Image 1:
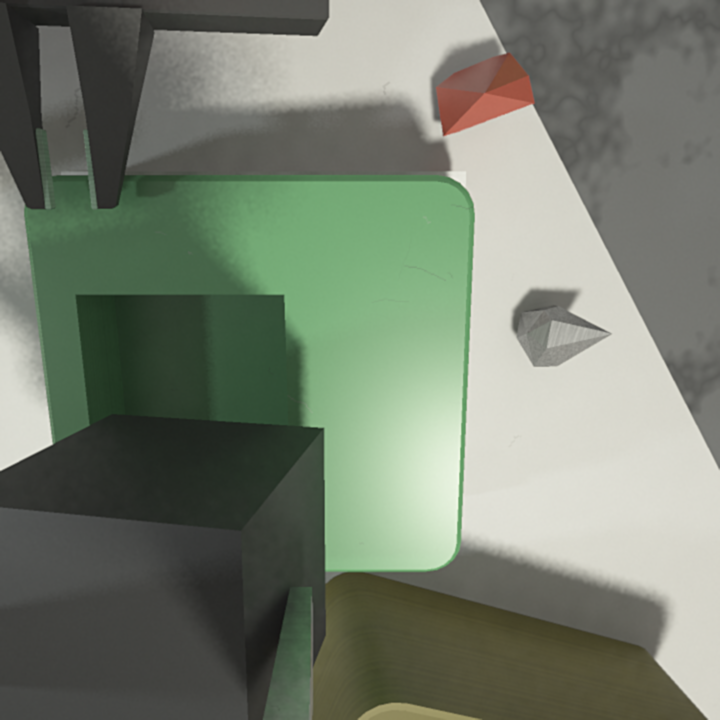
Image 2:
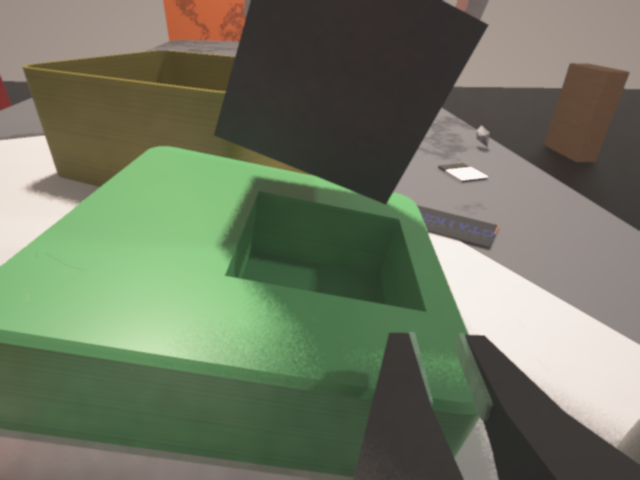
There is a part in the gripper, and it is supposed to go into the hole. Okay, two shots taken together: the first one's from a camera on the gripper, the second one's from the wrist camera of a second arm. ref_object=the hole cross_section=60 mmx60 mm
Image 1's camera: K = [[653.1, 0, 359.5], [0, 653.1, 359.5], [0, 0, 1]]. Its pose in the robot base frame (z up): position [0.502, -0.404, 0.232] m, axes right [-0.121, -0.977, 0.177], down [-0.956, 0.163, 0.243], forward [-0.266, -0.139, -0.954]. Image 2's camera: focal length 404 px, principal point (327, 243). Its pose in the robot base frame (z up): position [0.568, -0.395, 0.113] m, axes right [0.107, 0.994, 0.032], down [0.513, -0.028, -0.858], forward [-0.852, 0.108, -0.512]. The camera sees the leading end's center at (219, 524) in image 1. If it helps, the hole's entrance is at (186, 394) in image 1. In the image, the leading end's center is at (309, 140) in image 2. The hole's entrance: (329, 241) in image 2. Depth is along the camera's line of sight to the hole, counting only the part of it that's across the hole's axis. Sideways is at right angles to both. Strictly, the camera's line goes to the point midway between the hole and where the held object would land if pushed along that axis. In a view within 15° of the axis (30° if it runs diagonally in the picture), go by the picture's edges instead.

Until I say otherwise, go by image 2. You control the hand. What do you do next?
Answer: Tilt the part's tail end 11° left, pivoting on its leading end. Shift the part 15 mm right and 29 mm to the near side. Then guide it straight in.

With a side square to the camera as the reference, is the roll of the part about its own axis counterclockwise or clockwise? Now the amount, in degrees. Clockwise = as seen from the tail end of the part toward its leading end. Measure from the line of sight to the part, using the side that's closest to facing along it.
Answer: Counterclockwise, 4°

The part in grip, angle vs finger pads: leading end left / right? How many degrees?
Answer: Left, 11°

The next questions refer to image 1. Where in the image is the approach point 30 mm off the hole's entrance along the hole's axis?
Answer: (156, 429)

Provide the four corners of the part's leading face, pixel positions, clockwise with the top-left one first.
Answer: (112, 413), (324, 427), (325, 635), (127, 610)

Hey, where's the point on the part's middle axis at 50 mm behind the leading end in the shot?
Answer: (118, 637)

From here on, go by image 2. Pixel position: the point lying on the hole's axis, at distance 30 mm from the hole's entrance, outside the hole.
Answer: (349, 162)

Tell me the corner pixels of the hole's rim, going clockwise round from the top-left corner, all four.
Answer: (258, 191), (399, 219), (426, 312), (224, 275)

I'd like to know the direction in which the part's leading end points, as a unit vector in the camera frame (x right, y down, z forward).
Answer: [-0.39, 0.77, 0.51]

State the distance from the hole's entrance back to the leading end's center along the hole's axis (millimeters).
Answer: 25 mm

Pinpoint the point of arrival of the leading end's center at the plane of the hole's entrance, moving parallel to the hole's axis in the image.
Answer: (298, 199)

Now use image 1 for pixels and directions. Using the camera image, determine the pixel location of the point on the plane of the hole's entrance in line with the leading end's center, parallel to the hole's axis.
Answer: (236, 485)

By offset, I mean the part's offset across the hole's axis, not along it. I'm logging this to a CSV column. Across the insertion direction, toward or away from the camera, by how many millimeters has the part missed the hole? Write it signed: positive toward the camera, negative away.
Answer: -18
